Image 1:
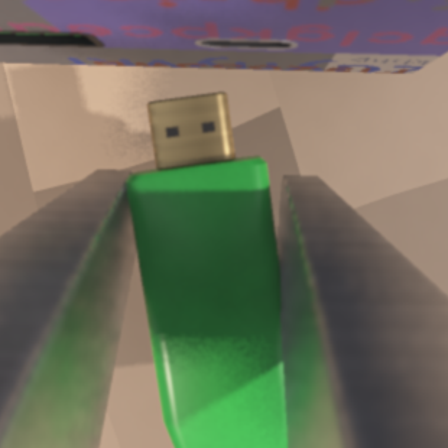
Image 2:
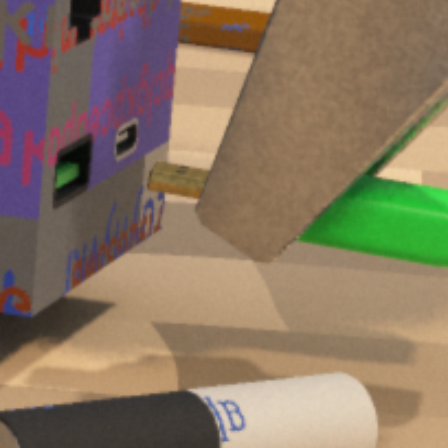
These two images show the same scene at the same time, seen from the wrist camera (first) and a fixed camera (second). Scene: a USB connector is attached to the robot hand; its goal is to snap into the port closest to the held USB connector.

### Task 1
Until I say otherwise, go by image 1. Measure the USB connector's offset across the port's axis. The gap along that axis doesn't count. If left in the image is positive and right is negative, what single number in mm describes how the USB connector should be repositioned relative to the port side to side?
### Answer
-5.8 mm
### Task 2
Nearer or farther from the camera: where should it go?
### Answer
nearer
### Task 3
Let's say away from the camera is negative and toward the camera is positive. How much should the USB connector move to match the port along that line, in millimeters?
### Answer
+3.0 mm
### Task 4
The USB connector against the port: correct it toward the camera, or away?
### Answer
toward the camera
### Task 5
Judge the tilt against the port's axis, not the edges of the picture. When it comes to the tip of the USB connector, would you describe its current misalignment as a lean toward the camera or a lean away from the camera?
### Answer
Toward
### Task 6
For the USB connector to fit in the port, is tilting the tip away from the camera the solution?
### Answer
Yes
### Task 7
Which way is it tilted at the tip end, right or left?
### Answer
left
